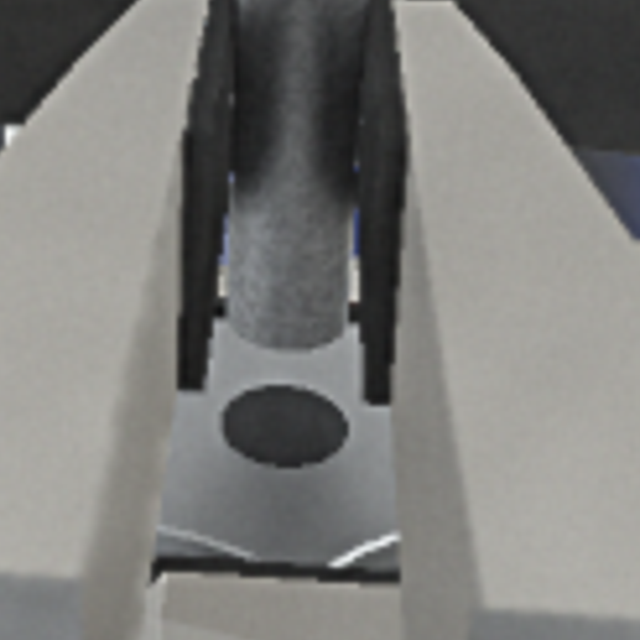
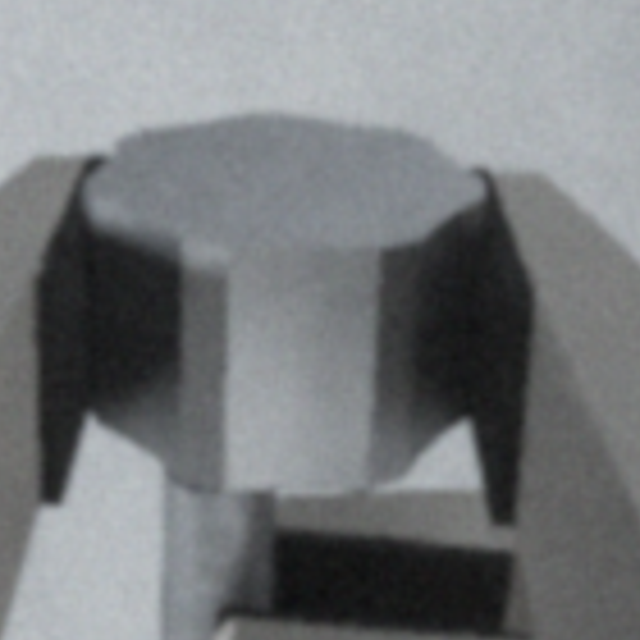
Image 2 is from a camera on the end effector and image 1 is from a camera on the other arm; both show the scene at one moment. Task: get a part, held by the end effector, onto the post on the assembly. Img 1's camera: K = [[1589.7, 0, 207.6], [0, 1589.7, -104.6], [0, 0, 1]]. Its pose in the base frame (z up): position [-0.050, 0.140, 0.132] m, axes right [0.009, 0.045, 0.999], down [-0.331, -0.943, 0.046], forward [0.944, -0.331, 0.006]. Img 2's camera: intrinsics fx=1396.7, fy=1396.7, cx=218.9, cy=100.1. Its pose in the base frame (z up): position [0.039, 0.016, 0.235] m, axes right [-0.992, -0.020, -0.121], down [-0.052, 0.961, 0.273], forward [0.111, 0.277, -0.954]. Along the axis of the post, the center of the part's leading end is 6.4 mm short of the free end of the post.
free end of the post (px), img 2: [219, 464]
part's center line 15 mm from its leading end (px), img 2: [282, 208]
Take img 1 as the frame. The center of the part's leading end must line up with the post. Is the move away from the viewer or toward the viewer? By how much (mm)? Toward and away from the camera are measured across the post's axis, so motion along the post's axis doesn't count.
away, 4.2 mm
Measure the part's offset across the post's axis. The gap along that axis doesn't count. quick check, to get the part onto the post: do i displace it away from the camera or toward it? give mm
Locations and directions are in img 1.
away from the camera, 4.2 mm
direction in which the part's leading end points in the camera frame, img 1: [0.02, -0.94, -0.33]
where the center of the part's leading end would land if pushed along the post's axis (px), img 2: [274, 467]
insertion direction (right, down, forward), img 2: [-0.02, 0.95, 0.30]
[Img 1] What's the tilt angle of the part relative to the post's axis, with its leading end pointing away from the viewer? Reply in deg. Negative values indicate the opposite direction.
0
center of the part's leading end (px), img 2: [276, 393]
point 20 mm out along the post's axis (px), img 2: [224, 223]
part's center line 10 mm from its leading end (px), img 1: [278, 537]
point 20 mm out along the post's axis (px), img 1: [277, 536]
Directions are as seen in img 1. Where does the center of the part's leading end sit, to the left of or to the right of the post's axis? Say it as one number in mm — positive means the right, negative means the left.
0.1
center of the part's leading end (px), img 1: [283, 425]
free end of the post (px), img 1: [287, 315]
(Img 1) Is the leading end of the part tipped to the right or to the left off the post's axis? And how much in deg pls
0 deg
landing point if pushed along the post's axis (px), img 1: [287, 349]
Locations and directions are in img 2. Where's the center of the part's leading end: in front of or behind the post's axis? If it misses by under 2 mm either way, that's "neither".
neither
